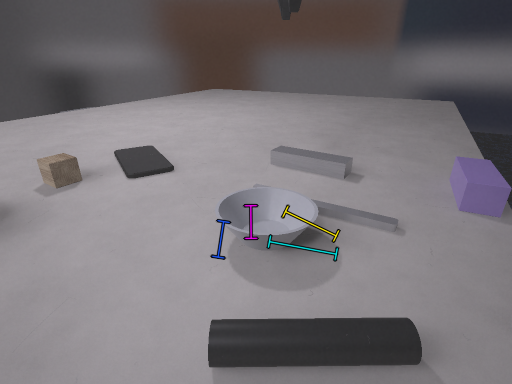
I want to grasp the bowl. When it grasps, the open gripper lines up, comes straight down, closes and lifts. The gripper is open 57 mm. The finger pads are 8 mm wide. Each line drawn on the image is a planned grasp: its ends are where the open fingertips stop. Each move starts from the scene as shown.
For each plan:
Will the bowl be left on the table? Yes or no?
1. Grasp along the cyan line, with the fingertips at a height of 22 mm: Yes
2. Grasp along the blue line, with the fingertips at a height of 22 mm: Yes
